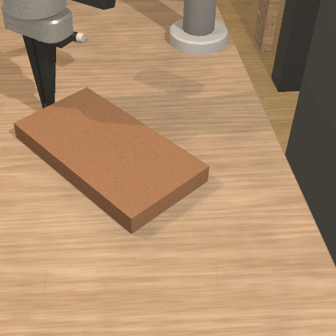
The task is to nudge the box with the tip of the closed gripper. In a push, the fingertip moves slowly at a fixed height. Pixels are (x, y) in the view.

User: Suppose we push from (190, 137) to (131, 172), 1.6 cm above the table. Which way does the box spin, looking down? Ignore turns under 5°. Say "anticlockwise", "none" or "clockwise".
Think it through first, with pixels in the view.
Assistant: In the view, it goes mostly left.
The center of mass is at (106, 150).
The push's line passes below the center of mass.
Pushing left, below the center of mass, turns it clockwise.
Answer: clockwise
